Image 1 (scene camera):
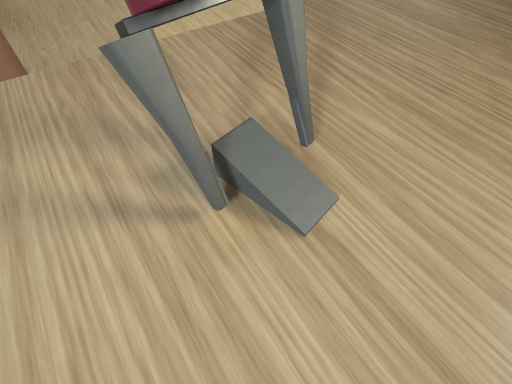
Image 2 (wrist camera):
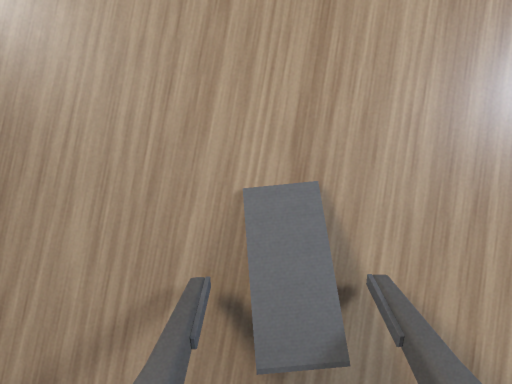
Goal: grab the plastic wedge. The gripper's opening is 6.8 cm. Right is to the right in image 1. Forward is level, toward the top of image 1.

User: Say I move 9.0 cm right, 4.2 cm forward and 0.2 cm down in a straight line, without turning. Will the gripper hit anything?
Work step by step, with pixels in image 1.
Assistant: Path of the gripper's tip: [268, 172] to [391, 131]
Height above the table: 0.8 cm to 0.5 cm
After 1.6 cm, a finger hits the plastic wedge at [242, 173].
Answer: Yes.
